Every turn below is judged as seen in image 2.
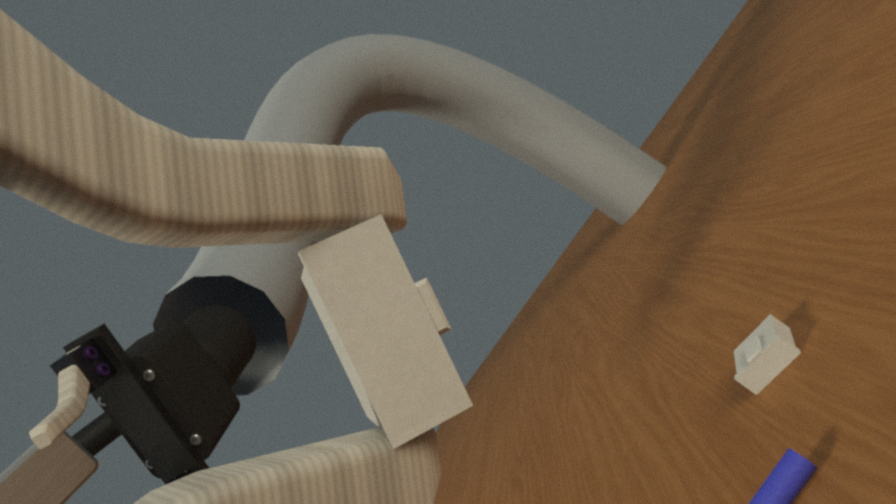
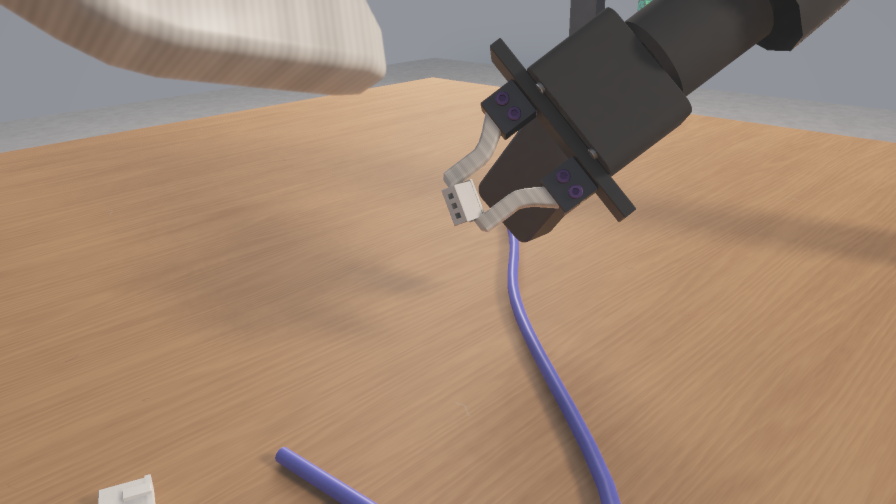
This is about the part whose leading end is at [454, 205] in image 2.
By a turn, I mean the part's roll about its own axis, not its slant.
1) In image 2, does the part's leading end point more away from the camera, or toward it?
Toward

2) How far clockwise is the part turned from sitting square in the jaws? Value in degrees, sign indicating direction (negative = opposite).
+18
